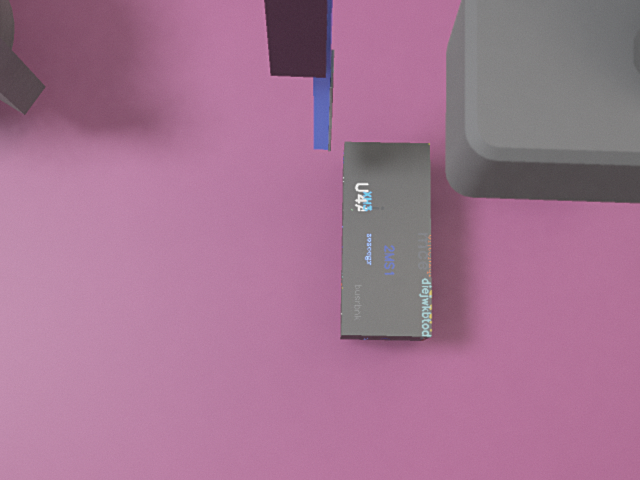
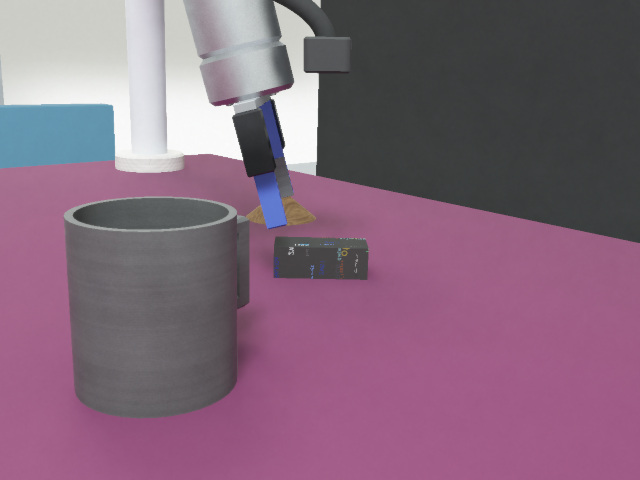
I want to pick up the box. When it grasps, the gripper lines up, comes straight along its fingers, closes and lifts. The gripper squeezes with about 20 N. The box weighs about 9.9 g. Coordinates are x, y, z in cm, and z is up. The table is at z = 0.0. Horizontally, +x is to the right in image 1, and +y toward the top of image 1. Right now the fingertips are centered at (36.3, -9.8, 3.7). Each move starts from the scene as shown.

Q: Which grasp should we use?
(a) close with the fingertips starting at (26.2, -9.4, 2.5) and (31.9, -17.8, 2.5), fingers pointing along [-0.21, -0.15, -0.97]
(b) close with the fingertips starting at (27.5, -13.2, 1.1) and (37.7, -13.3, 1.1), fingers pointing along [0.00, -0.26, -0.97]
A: (b)

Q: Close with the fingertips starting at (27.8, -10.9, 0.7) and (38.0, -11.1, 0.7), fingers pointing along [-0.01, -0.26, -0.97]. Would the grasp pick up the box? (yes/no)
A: yes

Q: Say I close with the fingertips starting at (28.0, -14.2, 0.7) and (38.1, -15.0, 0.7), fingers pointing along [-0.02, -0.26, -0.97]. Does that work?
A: Yes

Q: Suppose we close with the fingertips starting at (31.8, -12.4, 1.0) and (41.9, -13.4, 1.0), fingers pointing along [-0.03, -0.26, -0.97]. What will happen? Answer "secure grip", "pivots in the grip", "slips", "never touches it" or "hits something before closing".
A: hits something before closing

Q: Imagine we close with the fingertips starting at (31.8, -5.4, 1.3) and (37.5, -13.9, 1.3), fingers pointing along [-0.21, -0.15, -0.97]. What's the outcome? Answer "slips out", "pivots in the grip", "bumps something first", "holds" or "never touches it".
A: slips out

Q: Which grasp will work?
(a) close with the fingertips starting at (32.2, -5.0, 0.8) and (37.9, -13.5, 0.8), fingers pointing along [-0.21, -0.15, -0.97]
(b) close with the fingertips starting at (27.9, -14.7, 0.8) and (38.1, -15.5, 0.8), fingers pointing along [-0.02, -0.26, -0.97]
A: (b)

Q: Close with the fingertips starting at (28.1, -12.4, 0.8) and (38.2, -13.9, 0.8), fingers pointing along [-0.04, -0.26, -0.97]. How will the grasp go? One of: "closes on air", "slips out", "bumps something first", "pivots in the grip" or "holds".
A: holds

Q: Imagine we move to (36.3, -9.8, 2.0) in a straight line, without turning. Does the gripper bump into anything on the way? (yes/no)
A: no

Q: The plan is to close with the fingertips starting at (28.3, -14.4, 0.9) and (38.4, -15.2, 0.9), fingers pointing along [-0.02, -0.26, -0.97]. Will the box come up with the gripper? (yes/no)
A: yes

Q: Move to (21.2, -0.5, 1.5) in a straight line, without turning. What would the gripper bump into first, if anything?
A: The mug
